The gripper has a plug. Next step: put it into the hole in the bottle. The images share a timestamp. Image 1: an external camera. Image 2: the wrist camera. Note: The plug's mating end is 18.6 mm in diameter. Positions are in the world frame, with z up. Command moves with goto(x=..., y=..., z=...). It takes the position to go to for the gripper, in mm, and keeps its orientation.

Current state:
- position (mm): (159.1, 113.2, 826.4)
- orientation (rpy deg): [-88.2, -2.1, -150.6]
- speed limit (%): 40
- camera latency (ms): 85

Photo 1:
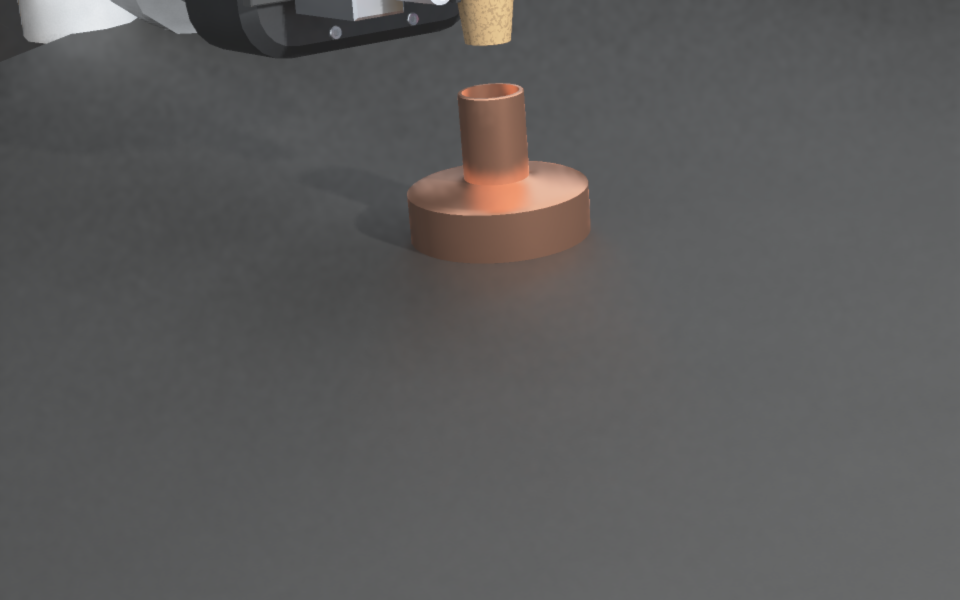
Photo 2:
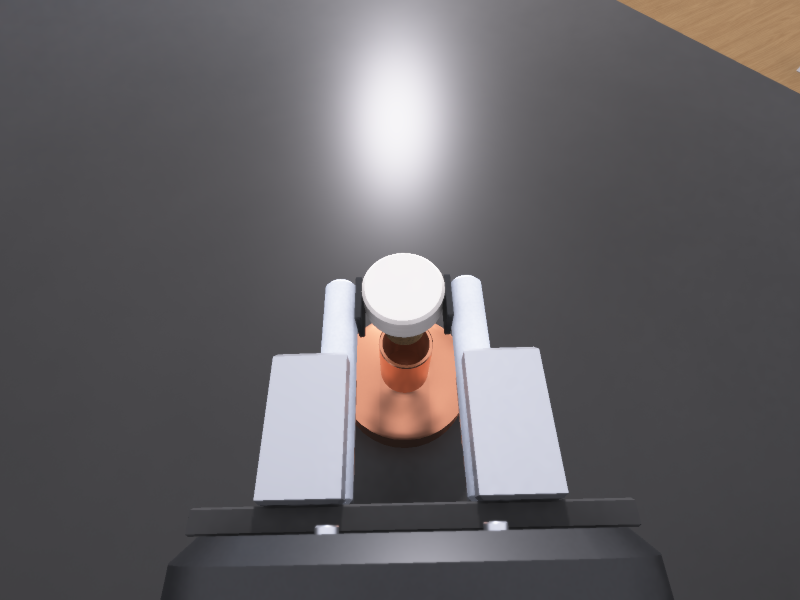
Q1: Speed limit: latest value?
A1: 40%

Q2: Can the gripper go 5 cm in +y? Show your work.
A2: Now at (159.1, 113.2, 826.4)
Move by (0.0, 50.0, 0.0)
x: 159.1 + 0.0 = 159.1
y: 113.2 + 50.0 = 163.2
z: 826.4 + 0.0 = 826.4
=> goto(x=159.1, y=163.2, z=826.4)
